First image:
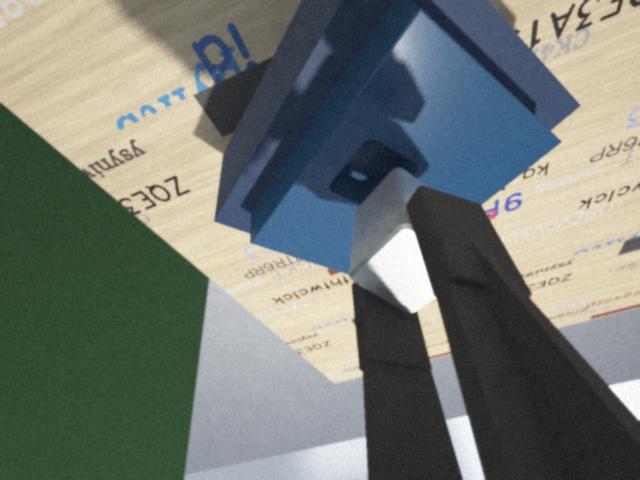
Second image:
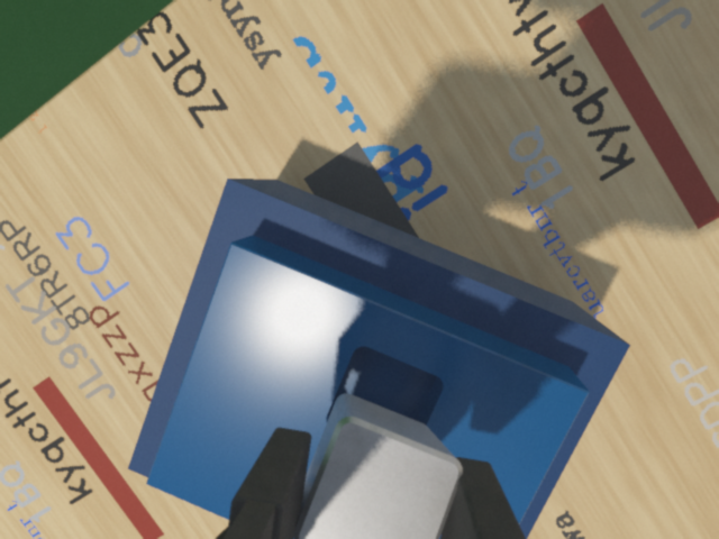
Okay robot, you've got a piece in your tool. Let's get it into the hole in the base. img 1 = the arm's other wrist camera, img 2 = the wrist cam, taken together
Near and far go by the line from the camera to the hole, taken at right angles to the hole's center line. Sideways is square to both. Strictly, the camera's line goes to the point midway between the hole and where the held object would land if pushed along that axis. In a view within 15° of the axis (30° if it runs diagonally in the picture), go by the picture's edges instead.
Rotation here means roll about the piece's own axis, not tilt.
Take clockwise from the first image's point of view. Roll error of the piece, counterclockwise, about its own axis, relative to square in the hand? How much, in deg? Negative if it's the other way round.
-13
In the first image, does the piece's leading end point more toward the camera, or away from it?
Away
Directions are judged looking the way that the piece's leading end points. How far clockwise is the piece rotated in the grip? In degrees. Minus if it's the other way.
13
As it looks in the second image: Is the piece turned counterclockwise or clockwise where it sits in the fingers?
Clockwise
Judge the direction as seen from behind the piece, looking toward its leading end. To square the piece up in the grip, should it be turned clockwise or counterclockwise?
Counterclockwise
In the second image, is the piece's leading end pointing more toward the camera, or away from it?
Away
